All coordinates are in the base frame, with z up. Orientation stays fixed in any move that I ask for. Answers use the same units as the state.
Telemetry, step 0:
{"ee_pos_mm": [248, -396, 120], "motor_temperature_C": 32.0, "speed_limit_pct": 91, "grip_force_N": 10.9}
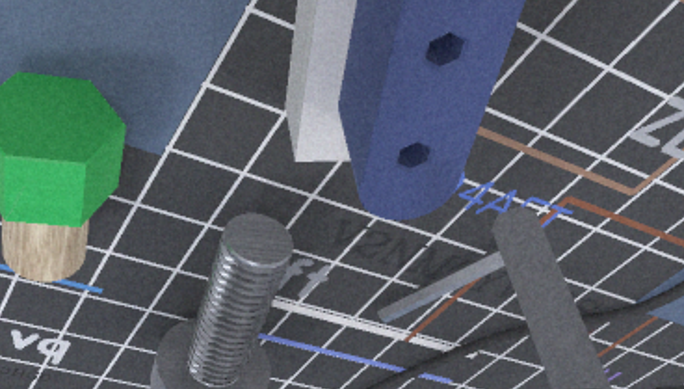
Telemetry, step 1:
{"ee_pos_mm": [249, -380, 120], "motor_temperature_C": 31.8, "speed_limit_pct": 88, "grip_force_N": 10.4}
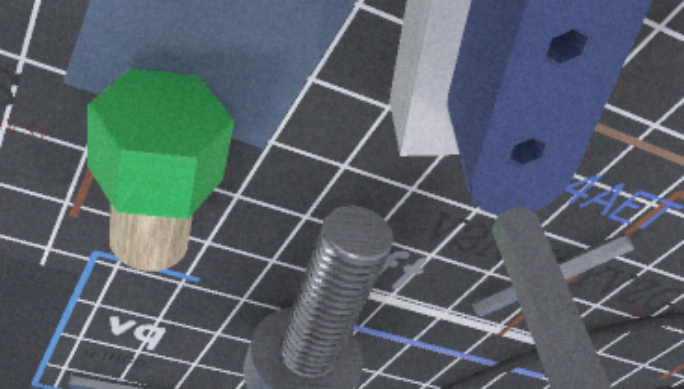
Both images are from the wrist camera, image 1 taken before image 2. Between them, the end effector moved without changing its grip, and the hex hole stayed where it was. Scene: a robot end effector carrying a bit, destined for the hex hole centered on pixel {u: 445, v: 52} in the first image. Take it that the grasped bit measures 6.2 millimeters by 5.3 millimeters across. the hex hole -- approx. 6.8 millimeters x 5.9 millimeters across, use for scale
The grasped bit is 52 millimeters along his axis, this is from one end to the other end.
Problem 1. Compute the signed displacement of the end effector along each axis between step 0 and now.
[1, 16, 0]

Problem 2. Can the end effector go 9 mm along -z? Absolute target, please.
[249, -380, 111]
